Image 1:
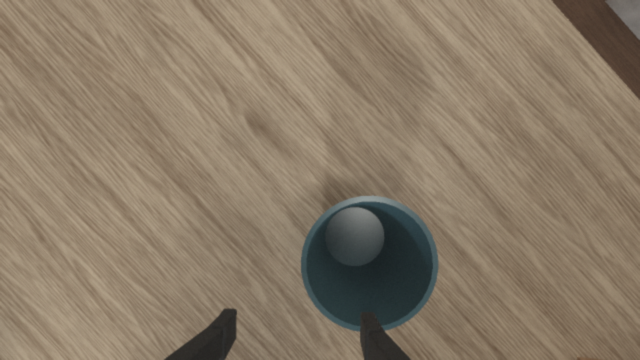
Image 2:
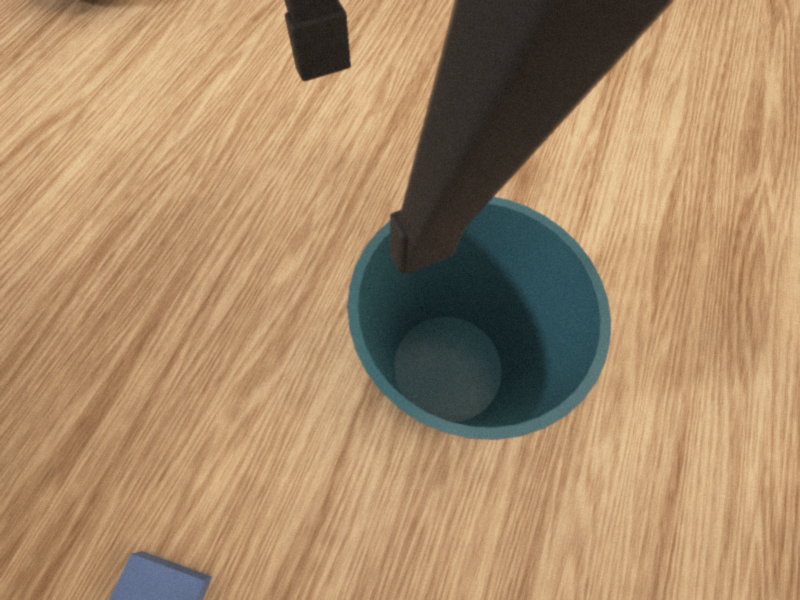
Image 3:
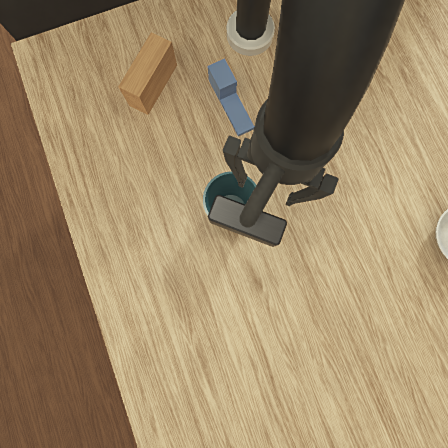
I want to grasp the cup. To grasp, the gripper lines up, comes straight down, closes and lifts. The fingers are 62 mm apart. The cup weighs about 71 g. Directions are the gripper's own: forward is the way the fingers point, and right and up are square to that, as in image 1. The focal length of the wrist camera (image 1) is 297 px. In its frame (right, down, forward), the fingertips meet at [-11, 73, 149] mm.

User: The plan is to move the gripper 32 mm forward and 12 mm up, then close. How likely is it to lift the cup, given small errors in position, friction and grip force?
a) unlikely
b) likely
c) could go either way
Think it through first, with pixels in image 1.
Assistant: Open fingertips: [251, 278] and [353, 281]
Their height above the table: 93 mm
Way in: clear.
Between the pads: nothing. They close 6 mm short of it.
Answer: a

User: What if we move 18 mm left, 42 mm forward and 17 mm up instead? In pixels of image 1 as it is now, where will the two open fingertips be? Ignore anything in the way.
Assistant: [228, 264] and [324, 267]

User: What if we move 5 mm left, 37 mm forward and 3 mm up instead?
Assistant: [246, 289] and [344, 291]

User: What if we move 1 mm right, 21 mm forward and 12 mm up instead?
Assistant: [249, 285] and [357, 287]

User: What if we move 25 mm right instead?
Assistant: [287, 325] and [410, 328]

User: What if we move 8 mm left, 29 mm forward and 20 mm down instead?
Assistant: [237, 331] and [339, 334]
